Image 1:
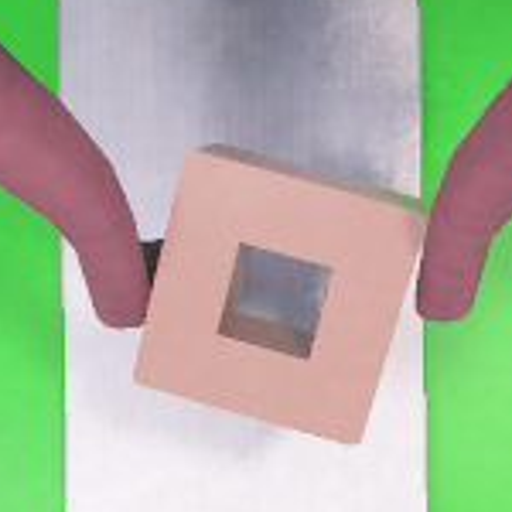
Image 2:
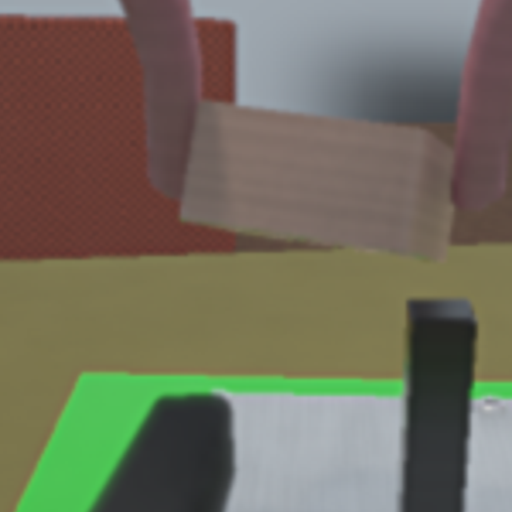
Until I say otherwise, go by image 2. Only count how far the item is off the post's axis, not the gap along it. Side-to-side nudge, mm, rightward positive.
15.4 mm
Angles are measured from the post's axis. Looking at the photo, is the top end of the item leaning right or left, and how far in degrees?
Right, 6°
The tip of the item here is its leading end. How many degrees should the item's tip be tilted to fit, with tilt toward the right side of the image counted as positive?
6°
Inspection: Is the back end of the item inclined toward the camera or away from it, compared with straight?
The back end is inclined 17° away from the camera.
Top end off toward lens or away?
away
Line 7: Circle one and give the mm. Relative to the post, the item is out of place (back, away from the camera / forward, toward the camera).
Back, away from the camera, 1.7 mm
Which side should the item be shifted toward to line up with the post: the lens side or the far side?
the lens side
